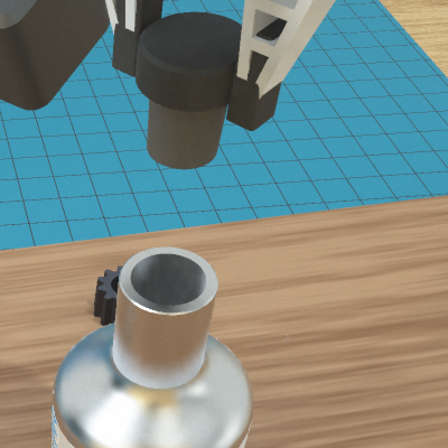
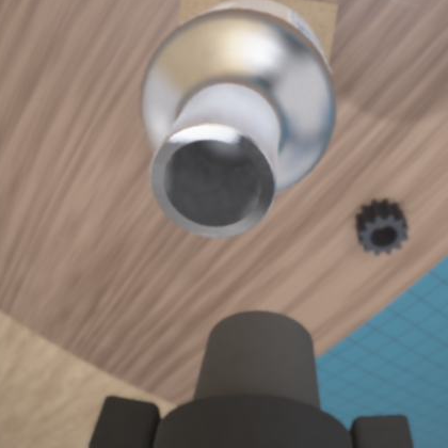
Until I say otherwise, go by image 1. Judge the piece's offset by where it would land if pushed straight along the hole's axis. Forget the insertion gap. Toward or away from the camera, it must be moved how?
Toward the camera
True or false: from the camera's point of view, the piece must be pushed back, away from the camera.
False
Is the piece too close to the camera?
No.
